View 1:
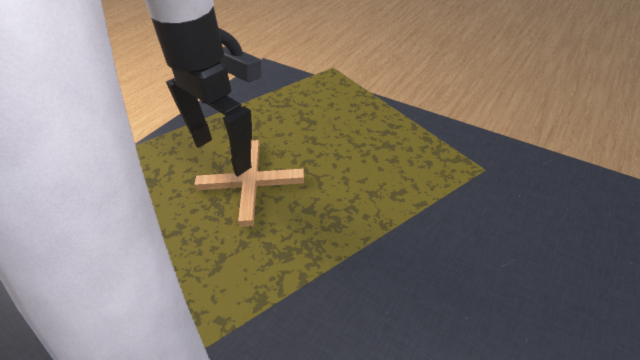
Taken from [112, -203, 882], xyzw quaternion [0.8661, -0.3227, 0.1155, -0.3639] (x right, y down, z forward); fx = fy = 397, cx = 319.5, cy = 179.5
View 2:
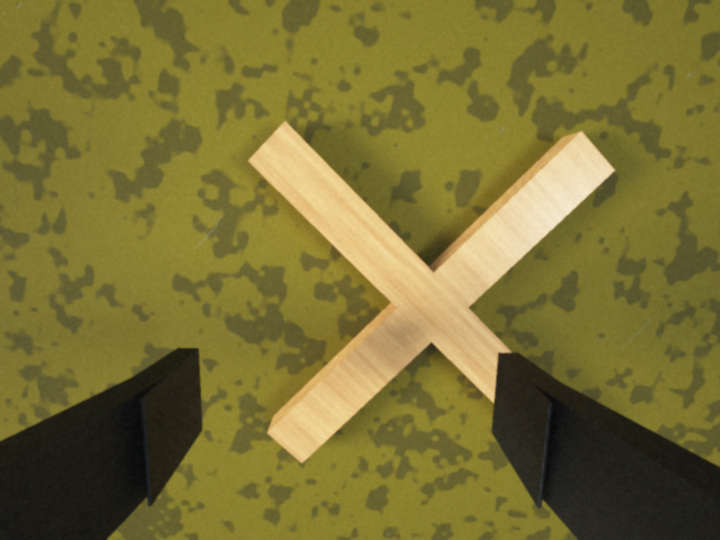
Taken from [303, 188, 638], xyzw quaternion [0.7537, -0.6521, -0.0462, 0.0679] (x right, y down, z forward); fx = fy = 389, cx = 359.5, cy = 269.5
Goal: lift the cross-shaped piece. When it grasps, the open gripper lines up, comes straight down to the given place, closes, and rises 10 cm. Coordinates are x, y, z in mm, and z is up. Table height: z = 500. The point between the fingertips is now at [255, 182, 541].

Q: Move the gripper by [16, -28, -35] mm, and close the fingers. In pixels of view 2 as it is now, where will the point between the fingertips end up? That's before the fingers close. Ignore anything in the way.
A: [435, 312]

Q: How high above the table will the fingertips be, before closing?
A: 7 mm

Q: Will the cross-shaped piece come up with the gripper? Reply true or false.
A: true

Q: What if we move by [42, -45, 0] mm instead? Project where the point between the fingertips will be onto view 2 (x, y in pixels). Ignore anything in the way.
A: [549, 262]

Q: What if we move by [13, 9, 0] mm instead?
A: [321, 341]

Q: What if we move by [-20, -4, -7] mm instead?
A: [354, 447]

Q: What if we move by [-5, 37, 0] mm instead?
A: [209, 391]

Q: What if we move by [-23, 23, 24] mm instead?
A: [226, 533]

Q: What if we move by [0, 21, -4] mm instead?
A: [272, 374]

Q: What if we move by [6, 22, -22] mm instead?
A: [284, 331]
